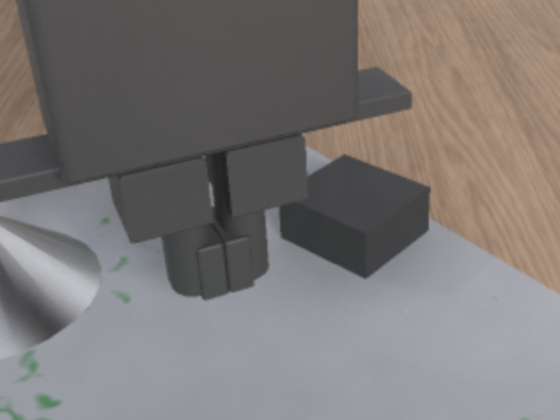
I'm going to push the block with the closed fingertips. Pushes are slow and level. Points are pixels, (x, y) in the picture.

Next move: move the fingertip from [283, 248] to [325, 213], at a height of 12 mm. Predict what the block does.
It slides, and turns clockwise by about 20° (seen from above).
